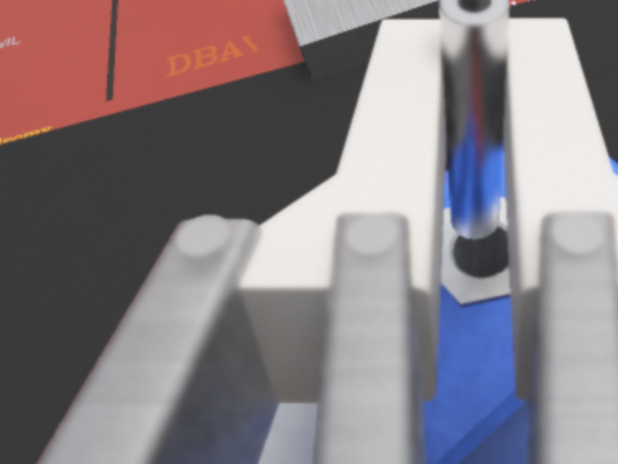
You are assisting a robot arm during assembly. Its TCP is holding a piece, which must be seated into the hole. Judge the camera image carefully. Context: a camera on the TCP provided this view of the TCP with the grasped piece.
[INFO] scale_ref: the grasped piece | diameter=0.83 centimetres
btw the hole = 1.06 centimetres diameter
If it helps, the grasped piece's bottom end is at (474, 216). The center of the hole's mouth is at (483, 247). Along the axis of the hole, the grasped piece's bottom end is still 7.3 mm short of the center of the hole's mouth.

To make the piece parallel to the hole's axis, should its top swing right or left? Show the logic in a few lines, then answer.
Bottom at (474, 216)
30 mm back along its center line: (474, 100)
If it were straight, that would be at (453, 96)
The difference has a component of 20.1 px right
At about 7.29 px/mm, that's 20.1 / 7.29 = 2.8 mm
Its top leans asin(2.8 / 30) = 5° that way, so its bottom points left
Final answer: left

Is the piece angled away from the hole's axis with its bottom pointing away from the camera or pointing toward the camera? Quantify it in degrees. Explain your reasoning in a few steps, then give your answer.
If it were straight, the piece would be seen about 34° from end-on
It's seen about 31° from end-on
Its top leans 34 - 31 = 3° toward the camera, so its bottom points away from the camera
Final answer: away, 3 deg

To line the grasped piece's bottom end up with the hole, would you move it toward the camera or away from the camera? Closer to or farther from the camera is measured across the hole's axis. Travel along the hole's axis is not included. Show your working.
Bottom at (474, 216), hole at (483, 247)
Gap along the axis ≈ 7.3 mm
Pushed straight in, it lands at (479, 240)
Its miss has a component of 8.0 px away from the camera
Scale that way ≈ 5.06 px/mm
Offset = 8.0 / 5.06 = 1.6 mm
Final answer: toward
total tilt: 6 deg
